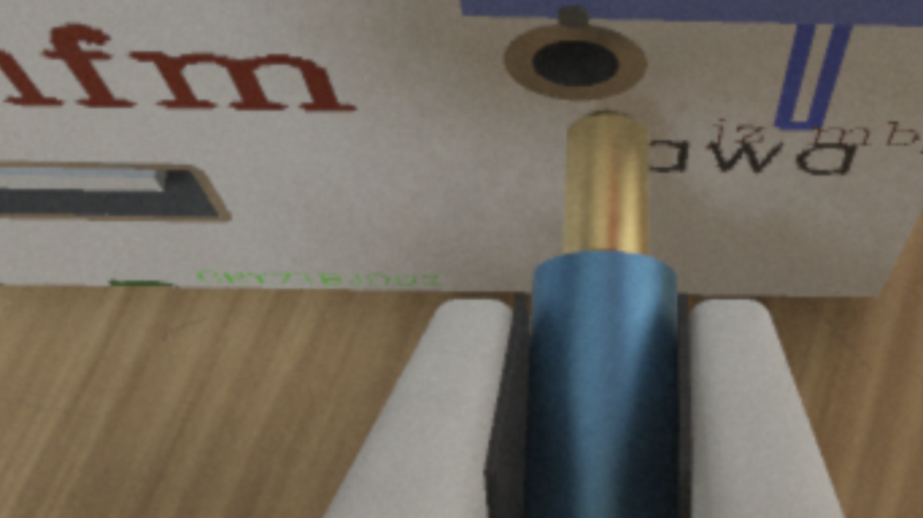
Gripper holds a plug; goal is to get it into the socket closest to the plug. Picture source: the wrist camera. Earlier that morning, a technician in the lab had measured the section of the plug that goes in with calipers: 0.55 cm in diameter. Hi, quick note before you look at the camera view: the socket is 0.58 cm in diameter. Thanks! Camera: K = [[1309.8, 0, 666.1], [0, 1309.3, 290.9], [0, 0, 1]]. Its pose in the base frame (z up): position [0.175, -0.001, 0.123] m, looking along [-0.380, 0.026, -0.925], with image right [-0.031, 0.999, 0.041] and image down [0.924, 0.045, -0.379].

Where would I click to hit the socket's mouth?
(575, 63)

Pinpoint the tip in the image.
(608, 124)

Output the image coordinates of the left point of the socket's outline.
(531, 61)

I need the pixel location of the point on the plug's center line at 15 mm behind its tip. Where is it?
(604, 338)

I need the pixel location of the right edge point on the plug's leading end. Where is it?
(637, 125)

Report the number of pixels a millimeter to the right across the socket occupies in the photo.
15.1

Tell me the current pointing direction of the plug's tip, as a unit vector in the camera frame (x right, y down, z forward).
[0.00, -0.93, 0.36]

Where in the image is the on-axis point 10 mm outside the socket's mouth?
(571, 198)

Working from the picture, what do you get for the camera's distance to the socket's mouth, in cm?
8.9 cm

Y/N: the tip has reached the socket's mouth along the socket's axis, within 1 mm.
No

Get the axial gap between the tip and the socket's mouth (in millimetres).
4

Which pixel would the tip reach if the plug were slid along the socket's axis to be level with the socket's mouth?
(609, 72)

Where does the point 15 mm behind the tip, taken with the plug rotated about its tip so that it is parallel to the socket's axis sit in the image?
(604, 337)

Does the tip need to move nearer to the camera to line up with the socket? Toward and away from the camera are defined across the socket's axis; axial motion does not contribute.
Yes

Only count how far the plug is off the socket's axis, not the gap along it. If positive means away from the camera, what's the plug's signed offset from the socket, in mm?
+1 mm

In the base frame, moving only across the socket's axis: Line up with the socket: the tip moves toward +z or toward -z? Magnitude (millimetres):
1 mm +z

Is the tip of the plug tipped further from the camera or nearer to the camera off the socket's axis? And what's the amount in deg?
1° nearer

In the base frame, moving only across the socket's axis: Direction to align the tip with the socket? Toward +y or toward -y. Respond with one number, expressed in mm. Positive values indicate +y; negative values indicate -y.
-2

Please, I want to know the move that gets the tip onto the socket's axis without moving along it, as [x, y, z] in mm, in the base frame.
[0.1, -2.2, 1.1]

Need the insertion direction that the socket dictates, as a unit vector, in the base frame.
[-1.00, -0.03, 0.00]

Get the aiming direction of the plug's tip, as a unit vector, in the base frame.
[-1.00, -0.03, 0.02]
